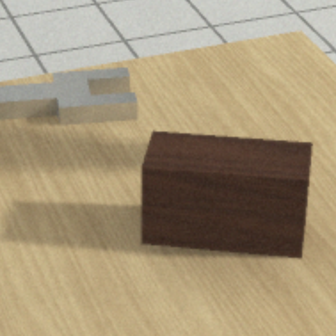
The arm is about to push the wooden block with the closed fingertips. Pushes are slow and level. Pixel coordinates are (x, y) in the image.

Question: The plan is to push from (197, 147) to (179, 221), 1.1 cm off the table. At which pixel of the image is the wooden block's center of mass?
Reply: (226, 193)

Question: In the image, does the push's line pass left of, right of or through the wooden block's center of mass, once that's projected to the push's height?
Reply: Left of it

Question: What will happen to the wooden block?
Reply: It slides, and turns counterclockwise by about 50° (seen from above).
